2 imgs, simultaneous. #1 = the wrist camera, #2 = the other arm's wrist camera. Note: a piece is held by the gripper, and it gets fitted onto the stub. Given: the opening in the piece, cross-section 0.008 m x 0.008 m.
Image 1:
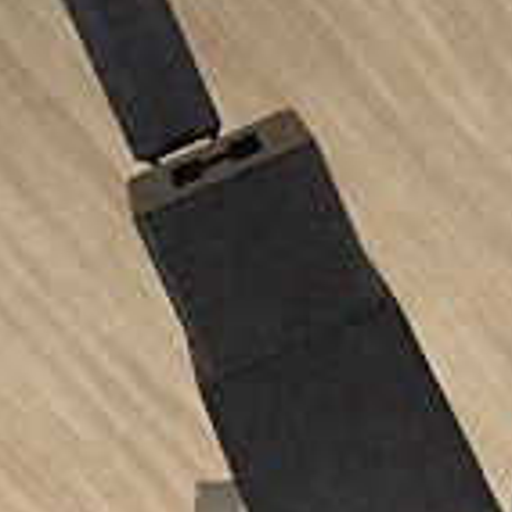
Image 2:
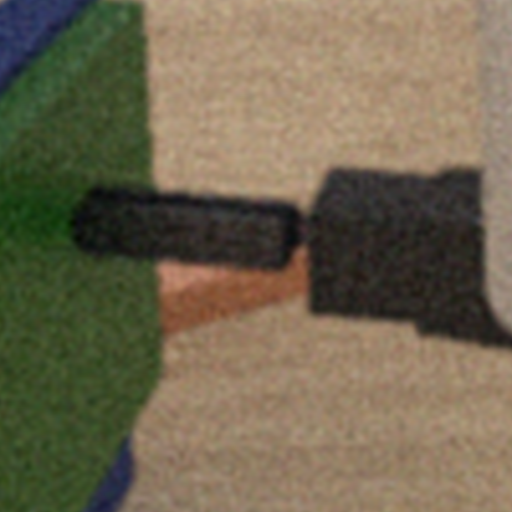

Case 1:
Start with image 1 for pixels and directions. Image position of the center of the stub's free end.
(182, 148)

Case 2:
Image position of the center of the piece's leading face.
(215, 160)

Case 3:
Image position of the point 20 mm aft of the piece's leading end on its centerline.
(306, 364)

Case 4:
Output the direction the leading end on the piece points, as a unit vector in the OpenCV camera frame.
[-0.40, -0.86, -0.32]

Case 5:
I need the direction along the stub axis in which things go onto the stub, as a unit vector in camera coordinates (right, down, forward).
[-0.39, -0.86, -0.32]

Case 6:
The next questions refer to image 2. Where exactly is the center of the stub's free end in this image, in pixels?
(298, 237)

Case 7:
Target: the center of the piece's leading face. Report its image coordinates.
(318, 239)

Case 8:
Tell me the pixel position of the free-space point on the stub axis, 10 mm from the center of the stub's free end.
(370, 244)

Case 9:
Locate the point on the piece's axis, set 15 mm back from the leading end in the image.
(425, 248)

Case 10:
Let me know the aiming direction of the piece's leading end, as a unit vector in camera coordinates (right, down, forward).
[-0.99, -0.08, 0.11]

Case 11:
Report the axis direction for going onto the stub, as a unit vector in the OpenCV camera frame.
[-0.99, -0.08, 0.12]

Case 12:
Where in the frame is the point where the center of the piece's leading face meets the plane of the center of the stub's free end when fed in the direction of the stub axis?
(302, 238)

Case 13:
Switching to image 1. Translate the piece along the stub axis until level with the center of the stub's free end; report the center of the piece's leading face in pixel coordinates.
(204, 135)

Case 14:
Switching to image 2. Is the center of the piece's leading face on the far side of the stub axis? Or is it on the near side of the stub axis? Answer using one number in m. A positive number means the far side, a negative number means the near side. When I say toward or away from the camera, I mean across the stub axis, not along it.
0.002

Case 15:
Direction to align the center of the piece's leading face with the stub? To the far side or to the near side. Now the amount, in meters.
0.002 m to the near side

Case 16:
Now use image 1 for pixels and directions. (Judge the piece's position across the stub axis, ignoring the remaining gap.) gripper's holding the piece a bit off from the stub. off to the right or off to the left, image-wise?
to the right

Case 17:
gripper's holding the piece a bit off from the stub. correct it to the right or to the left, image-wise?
to the left
